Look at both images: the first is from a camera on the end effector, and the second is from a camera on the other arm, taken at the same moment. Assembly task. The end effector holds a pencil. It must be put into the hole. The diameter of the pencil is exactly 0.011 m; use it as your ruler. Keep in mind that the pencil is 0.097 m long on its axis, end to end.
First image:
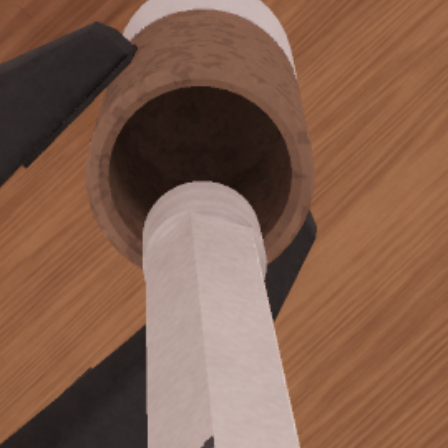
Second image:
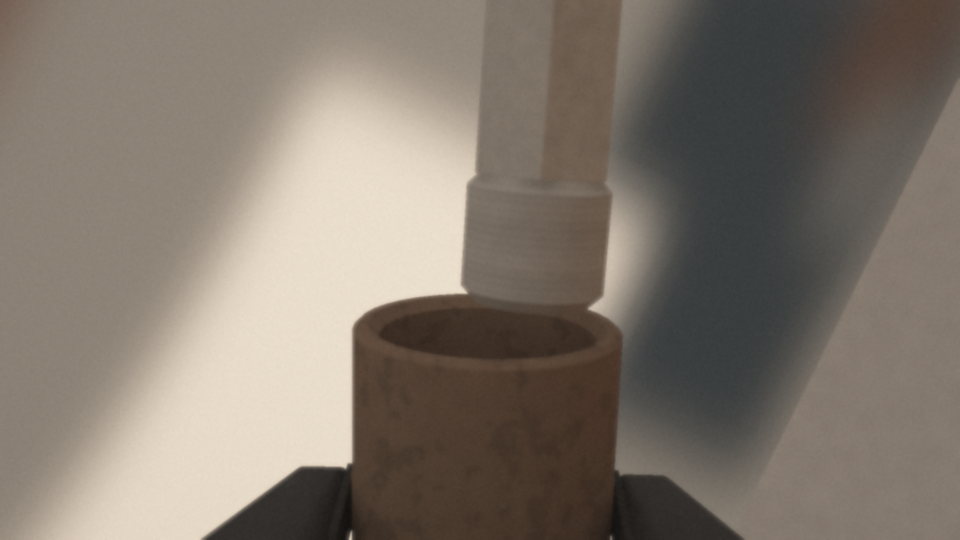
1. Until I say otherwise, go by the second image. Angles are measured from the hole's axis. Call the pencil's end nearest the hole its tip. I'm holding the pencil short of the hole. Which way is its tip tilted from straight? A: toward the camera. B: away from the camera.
A

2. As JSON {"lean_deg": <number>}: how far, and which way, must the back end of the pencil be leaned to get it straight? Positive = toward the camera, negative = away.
{"lean_deg": 2}

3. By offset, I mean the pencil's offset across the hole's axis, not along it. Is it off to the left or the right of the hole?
right
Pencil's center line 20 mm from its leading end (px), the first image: (210, 311)
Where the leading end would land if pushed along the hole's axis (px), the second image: (529, 336)
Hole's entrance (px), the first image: (200, 178)
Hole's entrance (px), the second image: (487, 323)
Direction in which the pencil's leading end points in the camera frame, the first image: [-0.06, -0.34, 0.94]
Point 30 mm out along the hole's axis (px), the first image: (196, 288)
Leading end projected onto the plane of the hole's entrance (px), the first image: (201, 225)
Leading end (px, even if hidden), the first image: (201, 234)
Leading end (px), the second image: (530, 300)
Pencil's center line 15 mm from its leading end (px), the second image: (545, 103)

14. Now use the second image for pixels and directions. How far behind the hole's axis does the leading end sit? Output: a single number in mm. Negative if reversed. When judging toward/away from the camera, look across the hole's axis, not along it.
-3.2
